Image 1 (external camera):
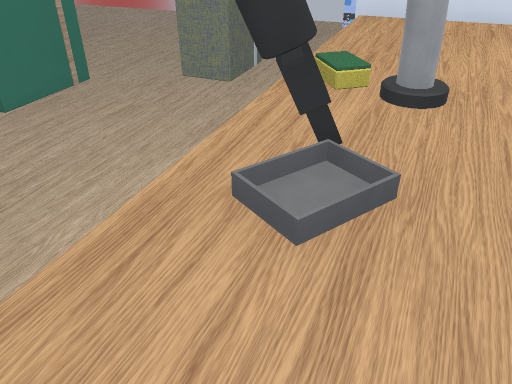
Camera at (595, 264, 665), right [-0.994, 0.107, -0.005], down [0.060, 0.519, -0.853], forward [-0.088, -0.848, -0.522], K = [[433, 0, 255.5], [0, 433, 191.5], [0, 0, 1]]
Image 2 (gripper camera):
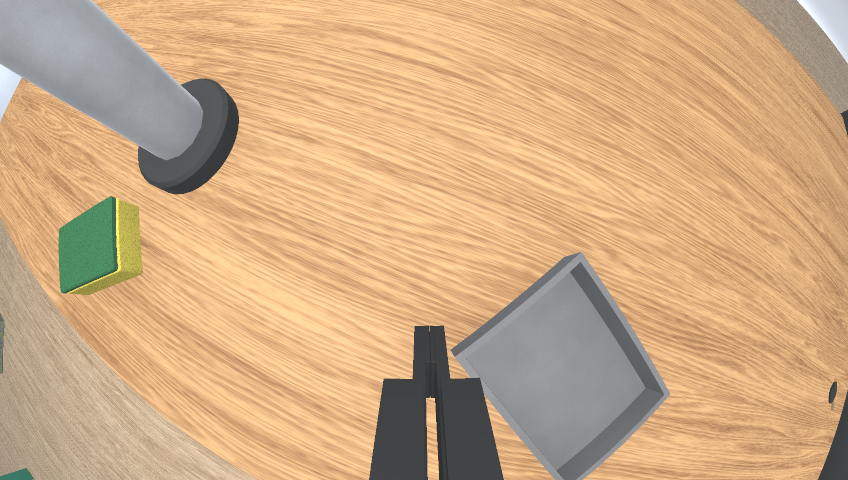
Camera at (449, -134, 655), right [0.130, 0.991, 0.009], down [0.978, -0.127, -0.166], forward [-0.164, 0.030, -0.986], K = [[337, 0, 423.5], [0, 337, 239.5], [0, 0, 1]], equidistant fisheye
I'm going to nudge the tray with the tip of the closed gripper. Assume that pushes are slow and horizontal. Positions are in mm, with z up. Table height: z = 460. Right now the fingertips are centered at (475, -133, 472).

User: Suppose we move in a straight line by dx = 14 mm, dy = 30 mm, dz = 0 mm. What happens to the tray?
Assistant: It slides along with almost no turn.

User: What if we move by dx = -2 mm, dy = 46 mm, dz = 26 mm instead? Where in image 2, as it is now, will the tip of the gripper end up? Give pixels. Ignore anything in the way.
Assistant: (524, 331)

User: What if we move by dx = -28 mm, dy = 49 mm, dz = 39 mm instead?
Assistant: (533, 273)
